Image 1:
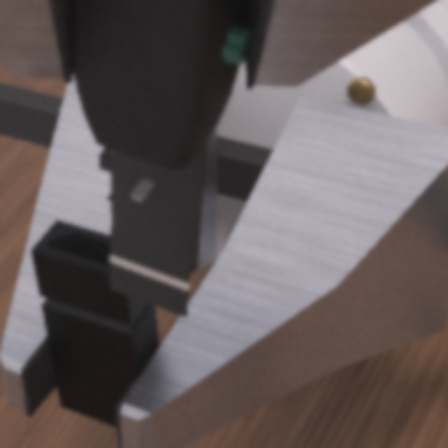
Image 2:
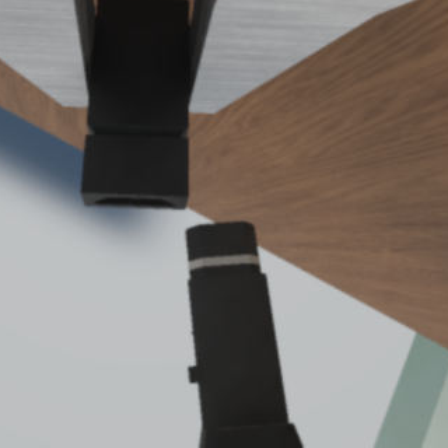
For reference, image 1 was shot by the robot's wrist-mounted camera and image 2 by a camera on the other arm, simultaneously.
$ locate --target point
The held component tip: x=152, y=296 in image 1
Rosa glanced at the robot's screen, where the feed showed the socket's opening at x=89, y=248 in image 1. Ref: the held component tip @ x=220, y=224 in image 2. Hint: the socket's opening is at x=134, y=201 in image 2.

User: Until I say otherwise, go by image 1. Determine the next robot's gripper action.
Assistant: Tilt the held component's tail end 5 degrees left and 4 degrees to the far side, pivoting on its tip. Shift the held component 7.1 mm left and 11.7 mm to the far side. Then guide it straight in.
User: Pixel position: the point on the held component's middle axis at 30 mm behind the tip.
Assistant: x=158, y=96
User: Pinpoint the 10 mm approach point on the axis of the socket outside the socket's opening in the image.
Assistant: x=80, y=188
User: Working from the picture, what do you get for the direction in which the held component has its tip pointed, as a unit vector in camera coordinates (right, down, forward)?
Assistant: [-0.03, 0.80, 0.60]
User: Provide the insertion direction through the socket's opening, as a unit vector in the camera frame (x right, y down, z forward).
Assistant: [0.07, 0.83, 0.56]
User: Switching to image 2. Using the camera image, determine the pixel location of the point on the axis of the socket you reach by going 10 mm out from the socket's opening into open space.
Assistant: x=131, y=276
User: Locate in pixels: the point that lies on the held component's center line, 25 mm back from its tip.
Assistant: x=244, y=417
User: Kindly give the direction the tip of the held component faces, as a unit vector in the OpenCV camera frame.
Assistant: [-0.07, -0.91, 0.41]
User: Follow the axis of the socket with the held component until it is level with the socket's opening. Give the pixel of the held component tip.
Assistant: x=220, y=216
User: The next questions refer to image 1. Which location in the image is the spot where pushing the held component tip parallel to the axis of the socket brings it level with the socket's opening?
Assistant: x=153, y=304
